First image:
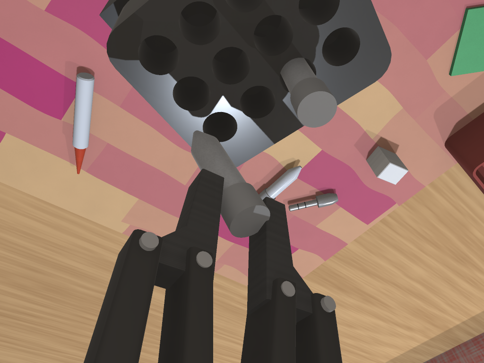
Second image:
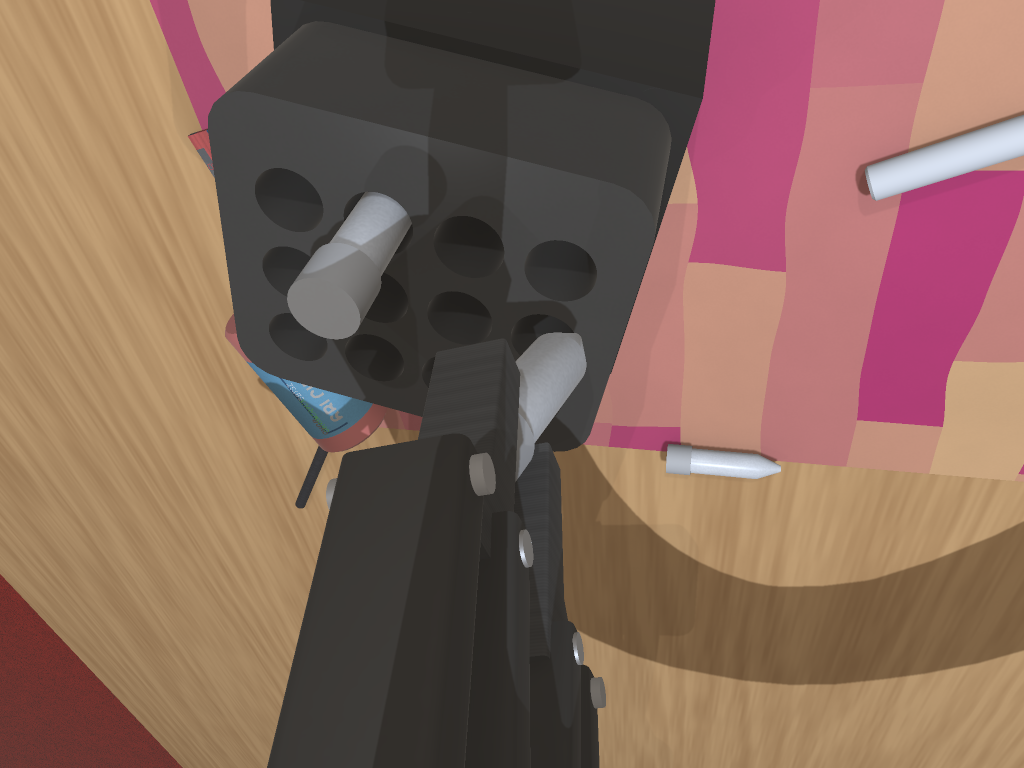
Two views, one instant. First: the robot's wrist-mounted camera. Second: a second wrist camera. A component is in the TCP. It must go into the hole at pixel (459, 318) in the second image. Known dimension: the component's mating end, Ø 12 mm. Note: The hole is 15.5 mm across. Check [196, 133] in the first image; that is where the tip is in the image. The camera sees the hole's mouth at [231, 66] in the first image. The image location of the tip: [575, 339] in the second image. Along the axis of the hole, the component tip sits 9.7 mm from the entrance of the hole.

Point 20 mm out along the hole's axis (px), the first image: [236, 87]
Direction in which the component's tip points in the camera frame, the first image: [-0.41, -0.62, 0.67]
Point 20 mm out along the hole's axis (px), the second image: [434, 377]
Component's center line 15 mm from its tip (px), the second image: [550, 369]
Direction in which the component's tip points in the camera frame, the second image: [0.39, -0.44, 0.81]
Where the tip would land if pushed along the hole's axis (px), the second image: [582, 311]
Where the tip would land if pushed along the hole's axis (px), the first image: [196, 121]
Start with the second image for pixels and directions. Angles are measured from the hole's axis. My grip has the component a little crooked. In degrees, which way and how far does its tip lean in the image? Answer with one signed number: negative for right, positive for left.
-14°
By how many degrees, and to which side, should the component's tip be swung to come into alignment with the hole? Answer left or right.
14 degrees, left
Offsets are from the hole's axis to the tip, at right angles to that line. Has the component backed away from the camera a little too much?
No
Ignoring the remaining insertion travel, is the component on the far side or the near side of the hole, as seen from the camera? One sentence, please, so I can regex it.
It is on the near side.
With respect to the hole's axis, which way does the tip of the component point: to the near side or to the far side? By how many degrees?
12° to the far side
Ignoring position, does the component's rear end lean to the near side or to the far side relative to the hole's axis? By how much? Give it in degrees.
12° to the near side
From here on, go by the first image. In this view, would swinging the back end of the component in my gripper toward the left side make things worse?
No
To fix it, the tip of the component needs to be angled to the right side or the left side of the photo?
It needs to be angled to the right side.
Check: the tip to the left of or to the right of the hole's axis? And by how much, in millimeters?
17.3 mm left
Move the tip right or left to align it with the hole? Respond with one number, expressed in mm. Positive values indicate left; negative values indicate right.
-17.3
